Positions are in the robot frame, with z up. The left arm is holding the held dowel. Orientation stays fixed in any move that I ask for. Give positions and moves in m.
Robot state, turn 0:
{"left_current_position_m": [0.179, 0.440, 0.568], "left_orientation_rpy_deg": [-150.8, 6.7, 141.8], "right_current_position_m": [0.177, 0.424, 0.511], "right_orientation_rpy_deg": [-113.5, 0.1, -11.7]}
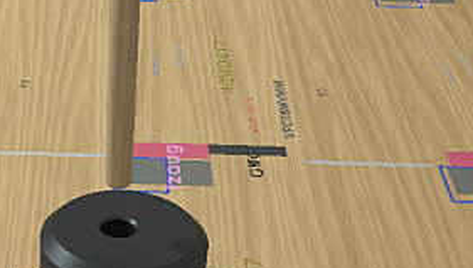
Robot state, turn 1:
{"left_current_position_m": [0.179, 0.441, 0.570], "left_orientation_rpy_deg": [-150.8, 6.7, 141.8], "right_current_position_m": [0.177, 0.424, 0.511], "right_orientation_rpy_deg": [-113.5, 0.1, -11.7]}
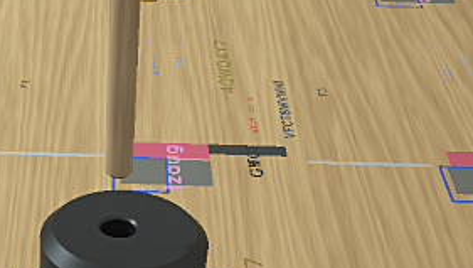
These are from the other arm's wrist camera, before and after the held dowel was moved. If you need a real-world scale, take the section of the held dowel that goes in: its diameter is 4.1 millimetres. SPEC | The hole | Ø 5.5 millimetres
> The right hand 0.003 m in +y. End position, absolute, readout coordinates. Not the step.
[0.177, 0.427, 0.511]

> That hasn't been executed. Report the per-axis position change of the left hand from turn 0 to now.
[0.000, 0.001, 0.002]
